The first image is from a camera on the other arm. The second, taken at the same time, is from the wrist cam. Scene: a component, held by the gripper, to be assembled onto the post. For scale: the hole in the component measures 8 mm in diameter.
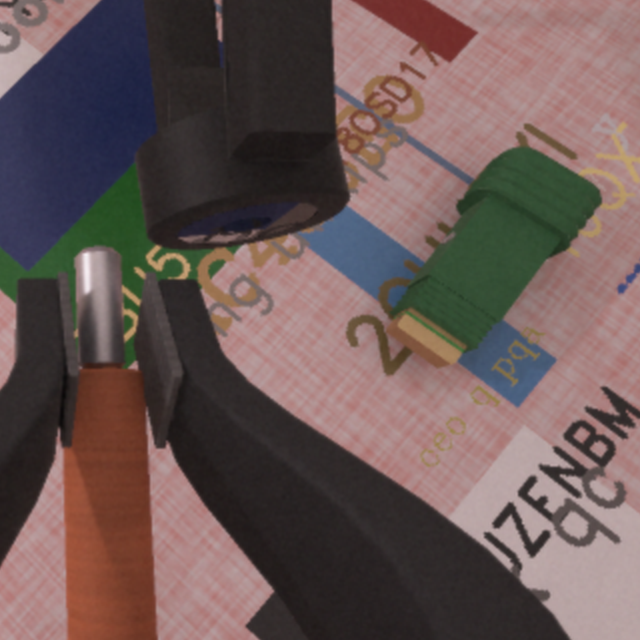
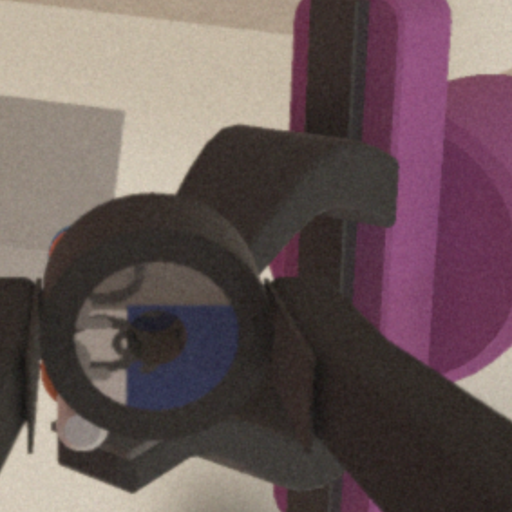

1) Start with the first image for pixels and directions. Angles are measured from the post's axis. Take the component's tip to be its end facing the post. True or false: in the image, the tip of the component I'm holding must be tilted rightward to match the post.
False

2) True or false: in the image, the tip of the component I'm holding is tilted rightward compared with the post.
True

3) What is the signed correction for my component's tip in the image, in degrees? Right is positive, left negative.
-6°

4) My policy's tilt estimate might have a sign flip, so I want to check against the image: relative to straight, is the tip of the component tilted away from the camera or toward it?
The tip is tilted away from the camera.

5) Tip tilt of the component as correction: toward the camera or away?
As correction, the tip should be tilted 2° toward the camera.

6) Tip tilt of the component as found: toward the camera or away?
As found, the tip is tilted 2° away from the camera.

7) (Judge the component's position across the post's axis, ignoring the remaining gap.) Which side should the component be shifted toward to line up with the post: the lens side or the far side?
the far side

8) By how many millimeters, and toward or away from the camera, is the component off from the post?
3.5 mm toward the camera.

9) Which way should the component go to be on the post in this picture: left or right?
left

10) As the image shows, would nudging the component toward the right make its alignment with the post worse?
Yes
